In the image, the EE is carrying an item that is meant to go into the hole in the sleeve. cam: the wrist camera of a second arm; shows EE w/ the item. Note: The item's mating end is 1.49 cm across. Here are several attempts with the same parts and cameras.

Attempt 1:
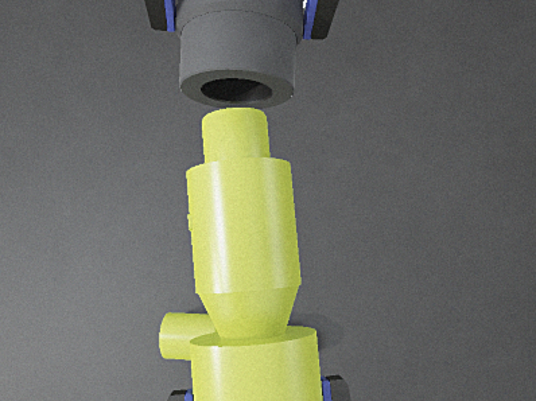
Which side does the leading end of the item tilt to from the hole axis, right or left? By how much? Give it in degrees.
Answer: 7 degrees left
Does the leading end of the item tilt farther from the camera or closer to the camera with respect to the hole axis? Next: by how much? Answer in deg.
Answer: 0 degrees
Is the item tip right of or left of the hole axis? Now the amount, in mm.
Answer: 0.4 mm left
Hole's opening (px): [236, 92]

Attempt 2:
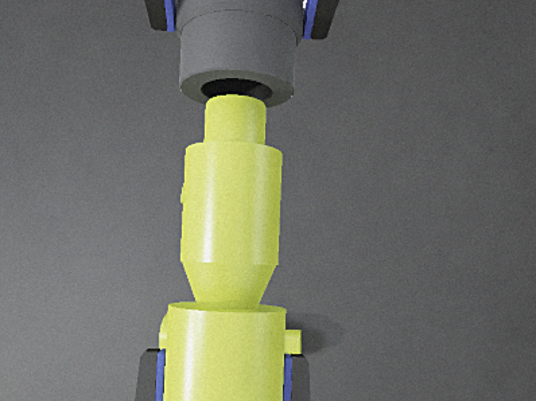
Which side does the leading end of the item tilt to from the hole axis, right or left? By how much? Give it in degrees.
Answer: 0 degrees
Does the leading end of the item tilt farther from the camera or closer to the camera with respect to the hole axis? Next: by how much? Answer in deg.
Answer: 0 degrees
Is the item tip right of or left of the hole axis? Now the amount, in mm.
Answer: 0.0 mm
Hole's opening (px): [236, 92]

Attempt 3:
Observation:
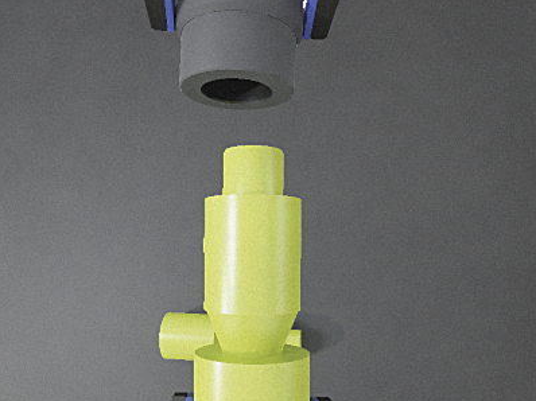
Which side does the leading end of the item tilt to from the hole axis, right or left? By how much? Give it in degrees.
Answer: 2 degrees left
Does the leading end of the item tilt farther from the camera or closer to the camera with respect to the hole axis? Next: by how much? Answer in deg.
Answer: 1 degree closer
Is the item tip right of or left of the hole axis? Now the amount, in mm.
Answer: 4.8 mm right
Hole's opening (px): [236, 92]

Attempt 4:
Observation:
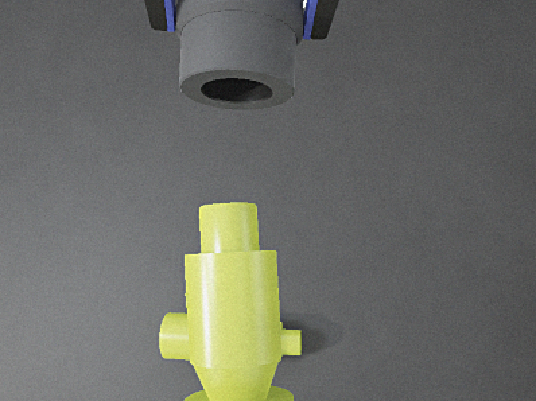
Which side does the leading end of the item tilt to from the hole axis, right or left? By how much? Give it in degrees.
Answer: 6 degrees left
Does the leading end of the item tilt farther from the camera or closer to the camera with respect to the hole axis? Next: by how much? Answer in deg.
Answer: 1 degree closer
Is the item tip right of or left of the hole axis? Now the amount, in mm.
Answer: 1.0 mm left
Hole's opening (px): [236, 92]

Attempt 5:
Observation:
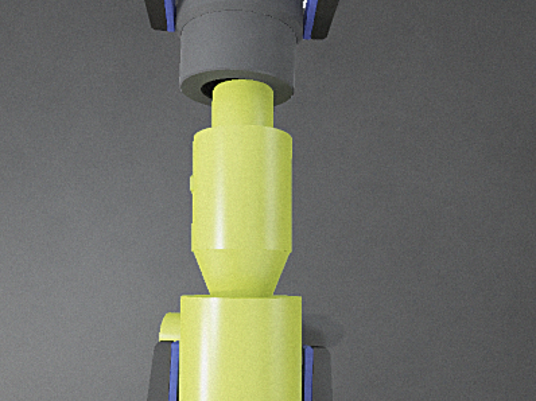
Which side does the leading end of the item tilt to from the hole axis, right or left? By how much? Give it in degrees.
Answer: 2 degrees left
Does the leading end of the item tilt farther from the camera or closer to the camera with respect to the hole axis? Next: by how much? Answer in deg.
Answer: 2 degrees farther
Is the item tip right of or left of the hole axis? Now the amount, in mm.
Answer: 1.6 mm right
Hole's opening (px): [236, 92]

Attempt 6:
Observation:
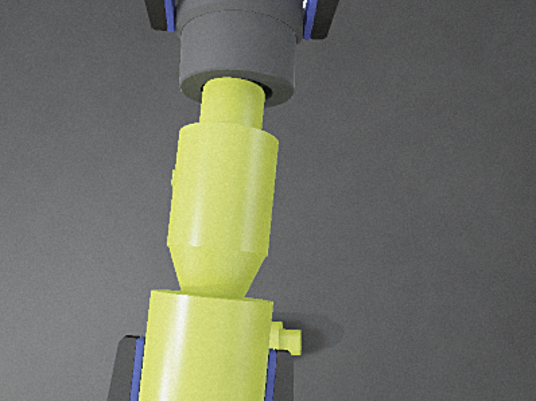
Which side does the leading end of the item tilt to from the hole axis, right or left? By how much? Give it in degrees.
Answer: 3 degrees right
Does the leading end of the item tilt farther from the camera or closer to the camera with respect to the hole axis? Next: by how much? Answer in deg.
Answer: 2 degrees farther
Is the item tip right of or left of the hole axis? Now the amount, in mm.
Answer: 0.6 mm left
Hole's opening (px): [236, 92]
